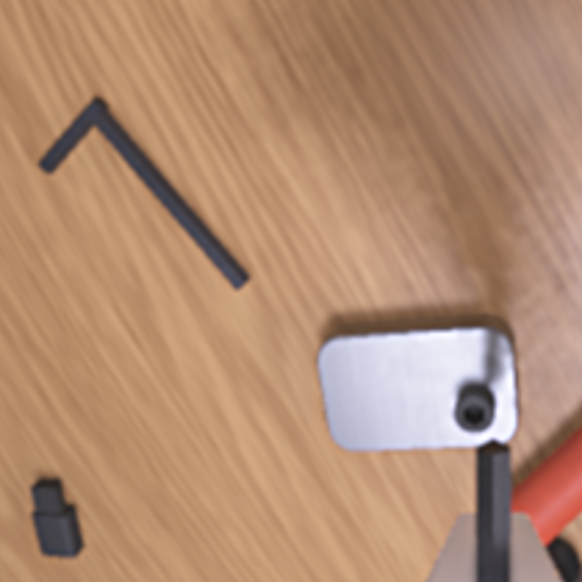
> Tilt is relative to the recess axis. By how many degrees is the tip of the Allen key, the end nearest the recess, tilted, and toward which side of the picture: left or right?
2° to the left

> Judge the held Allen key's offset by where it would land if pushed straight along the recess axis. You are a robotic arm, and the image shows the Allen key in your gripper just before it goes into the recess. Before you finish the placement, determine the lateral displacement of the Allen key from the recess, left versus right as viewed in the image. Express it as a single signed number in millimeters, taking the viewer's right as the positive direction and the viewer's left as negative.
+7 mm

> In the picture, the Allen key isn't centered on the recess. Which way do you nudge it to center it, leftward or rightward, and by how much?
Leftward, 7 mm

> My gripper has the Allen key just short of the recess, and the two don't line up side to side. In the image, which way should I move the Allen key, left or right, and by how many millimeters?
Left, 7 mm

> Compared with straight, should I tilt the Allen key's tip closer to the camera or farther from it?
Closer to the camera.
